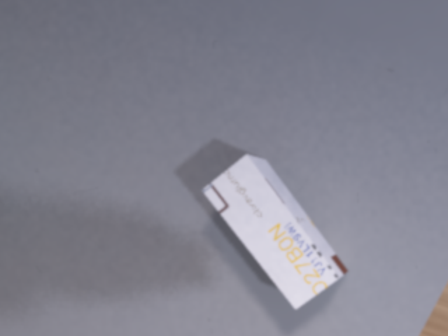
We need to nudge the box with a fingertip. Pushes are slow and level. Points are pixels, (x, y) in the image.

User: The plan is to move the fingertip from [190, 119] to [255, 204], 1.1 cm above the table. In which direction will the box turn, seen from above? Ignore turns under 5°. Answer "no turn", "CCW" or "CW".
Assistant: no turn
